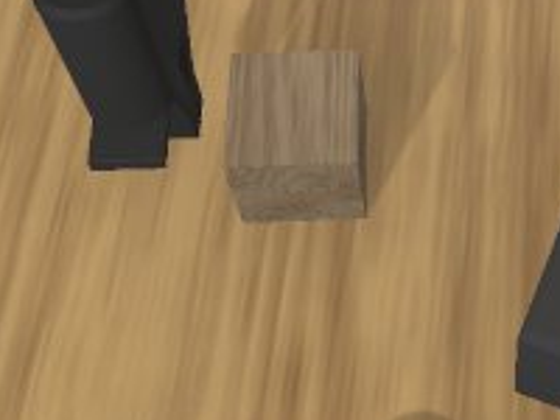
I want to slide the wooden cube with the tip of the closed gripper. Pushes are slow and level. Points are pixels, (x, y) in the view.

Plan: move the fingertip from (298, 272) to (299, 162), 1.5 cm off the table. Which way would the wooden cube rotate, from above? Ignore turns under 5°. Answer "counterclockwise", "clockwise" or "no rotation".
no rotation
